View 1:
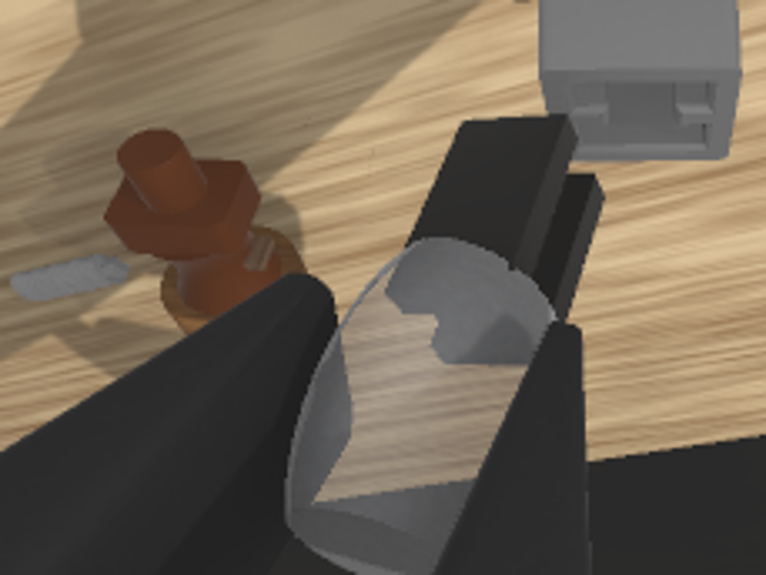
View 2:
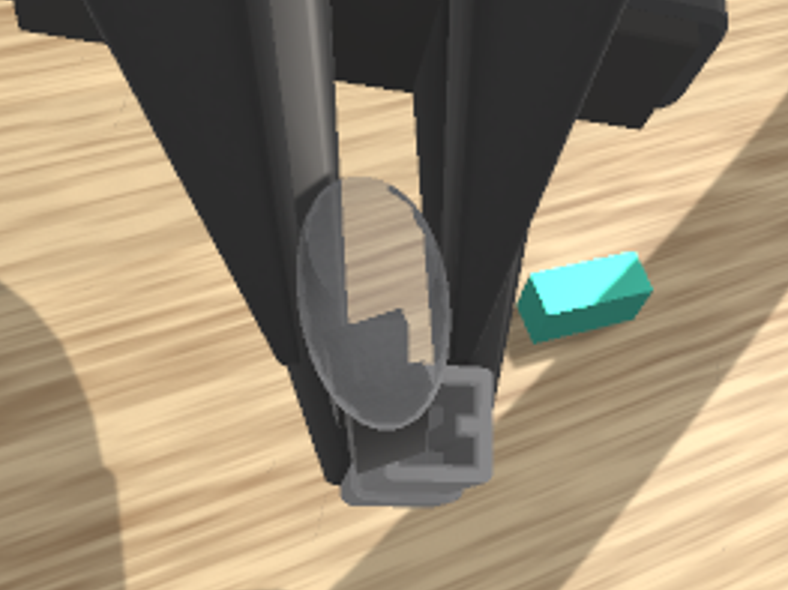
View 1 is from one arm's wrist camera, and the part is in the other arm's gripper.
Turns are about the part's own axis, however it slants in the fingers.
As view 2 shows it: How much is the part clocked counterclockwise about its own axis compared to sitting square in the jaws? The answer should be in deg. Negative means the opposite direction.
18
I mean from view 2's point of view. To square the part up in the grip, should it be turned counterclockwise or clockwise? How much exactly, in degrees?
clockwise, 18 degrees
